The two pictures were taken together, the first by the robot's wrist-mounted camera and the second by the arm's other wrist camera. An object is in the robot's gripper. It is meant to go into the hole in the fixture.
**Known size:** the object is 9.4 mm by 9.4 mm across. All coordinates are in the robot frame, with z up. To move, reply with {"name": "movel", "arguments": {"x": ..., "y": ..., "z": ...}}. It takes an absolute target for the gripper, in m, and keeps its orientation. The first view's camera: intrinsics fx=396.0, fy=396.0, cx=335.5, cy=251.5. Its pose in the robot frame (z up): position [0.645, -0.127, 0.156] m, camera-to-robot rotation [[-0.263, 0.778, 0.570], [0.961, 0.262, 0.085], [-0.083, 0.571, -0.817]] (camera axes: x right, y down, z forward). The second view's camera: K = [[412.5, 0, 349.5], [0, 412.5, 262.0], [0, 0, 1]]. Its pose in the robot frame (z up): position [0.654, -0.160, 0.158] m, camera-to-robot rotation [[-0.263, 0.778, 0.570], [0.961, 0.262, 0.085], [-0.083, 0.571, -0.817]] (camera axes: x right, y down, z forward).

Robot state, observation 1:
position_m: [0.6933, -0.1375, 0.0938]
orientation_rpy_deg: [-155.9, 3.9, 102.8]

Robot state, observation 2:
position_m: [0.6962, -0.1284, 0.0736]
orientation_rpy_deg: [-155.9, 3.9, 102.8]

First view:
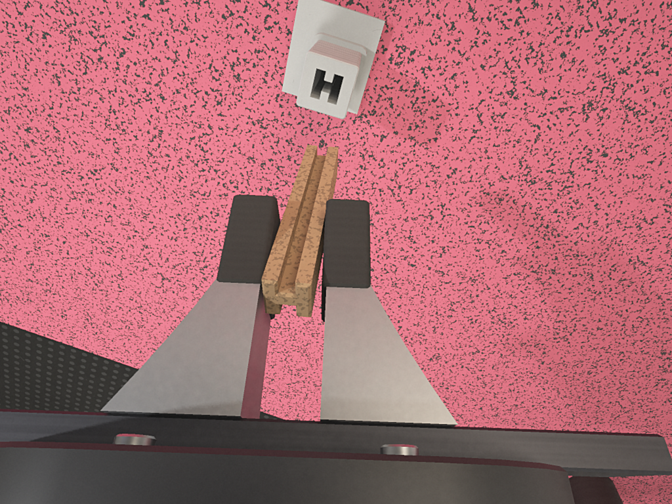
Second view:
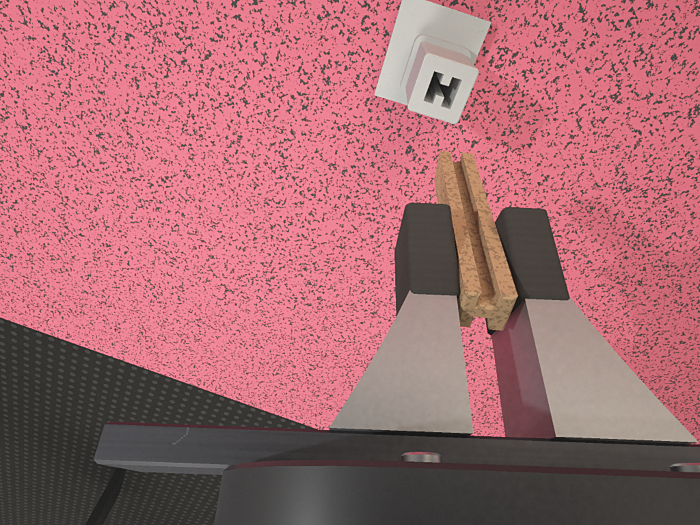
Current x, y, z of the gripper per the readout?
[0.6962, -0.1284, 0.0736]

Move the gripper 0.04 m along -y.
{"name": "movel", "arguments": {"x": 0.6962, "y": -0.1684, "z": 0.0736}}

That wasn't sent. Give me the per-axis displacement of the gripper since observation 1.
[0.0029, 0.0091, -0.0202]
